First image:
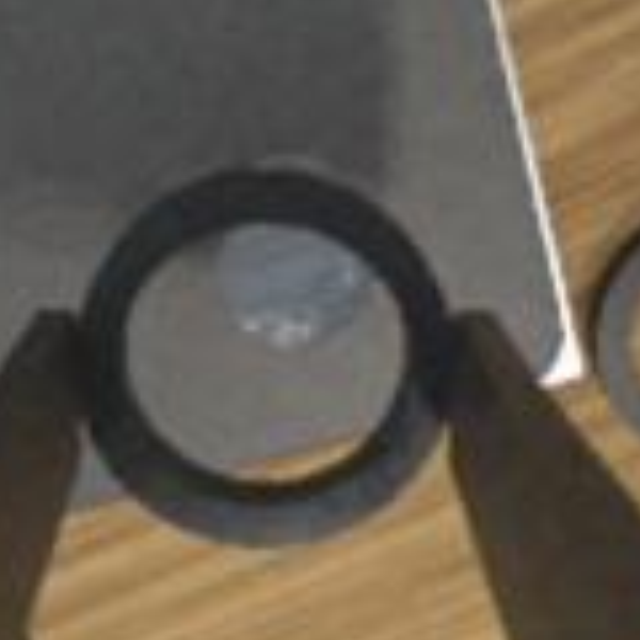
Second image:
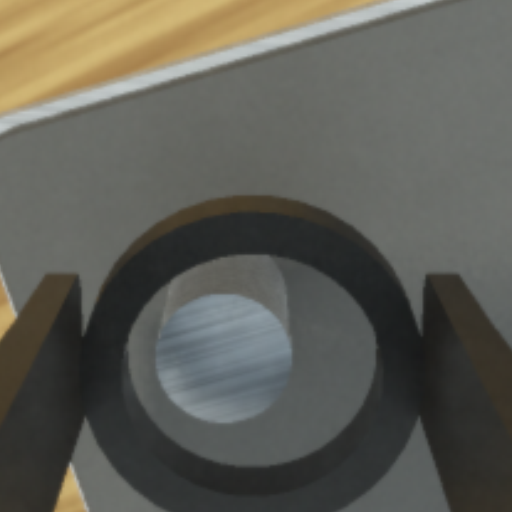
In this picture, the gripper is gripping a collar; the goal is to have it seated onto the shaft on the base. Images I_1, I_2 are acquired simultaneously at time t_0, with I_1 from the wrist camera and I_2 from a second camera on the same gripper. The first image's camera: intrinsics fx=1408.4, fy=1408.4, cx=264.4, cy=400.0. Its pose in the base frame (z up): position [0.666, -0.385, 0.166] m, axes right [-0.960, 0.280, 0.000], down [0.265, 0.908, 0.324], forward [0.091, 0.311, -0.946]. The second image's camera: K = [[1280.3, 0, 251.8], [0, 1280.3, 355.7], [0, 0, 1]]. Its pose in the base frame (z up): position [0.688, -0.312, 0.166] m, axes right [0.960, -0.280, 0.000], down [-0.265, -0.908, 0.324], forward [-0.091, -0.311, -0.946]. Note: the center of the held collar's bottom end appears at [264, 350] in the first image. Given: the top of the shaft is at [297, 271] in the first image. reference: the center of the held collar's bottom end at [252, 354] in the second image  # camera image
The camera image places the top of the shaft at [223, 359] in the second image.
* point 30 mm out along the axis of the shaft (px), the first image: [306, 368]
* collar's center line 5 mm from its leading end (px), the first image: [264, 365]
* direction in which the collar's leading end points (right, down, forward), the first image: [0.00, -0.29, 0.96]
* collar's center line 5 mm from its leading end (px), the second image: [252, 373]
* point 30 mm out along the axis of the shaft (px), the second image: [216, 475]
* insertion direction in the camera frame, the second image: [0.00, -0.32, 0.95]
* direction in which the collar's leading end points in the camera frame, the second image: [0.00, -0.36, 0.93]
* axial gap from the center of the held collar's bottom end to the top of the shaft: 0.0112 m
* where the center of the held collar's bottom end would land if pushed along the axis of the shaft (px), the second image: [252, 320]
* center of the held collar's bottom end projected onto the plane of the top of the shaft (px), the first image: [264, 316]

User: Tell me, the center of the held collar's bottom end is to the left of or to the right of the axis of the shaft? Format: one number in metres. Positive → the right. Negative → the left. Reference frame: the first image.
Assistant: -0.0031

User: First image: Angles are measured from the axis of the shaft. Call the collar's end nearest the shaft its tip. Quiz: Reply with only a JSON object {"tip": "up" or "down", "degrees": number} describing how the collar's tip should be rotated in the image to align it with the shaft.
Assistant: {"tip": "up", "degrees": 2}

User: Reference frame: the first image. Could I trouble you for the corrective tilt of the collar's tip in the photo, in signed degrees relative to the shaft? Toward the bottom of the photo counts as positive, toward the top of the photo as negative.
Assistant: -2°

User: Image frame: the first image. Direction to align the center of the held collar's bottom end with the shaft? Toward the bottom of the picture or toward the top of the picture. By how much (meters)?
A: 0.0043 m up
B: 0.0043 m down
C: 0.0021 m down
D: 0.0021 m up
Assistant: A
